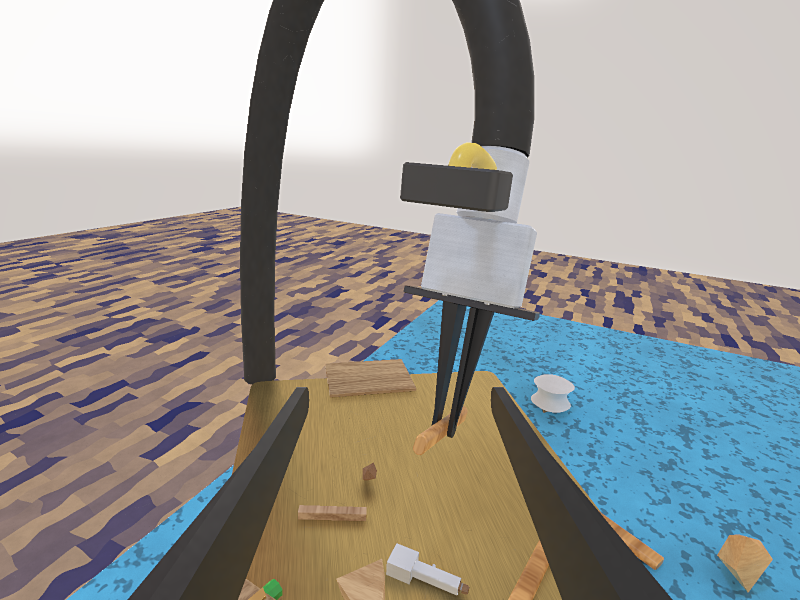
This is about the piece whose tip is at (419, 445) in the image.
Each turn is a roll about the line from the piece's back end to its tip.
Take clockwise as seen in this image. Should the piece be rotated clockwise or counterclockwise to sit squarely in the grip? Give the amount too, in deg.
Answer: counterclockwise, 8°
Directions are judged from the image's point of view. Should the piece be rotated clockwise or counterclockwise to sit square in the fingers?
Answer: counterclockwise
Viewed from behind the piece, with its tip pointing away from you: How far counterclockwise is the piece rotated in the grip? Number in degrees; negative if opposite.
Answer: 8
